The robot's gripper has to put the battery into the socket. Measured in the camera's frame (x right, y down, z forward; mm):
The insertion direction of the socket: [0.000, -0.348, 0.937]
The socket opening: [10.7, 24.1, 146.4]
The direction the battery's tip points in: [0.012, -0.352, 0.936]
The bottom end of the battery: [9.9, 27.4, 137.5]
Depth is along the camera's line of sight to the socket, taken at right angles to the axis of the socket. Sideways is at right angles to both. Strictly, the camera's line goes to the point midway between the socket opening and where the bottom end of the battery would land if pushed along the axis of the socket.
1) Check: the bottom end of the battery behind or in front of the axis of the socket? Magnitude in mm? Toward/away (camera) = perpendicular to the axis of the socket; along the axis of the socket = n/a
0 mm

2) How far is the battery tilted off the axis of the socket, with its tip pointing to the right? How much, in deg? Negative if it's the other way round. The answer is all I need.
0.7

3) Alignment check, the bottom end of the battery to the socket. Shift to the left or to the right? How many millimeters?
Right, 1 mm
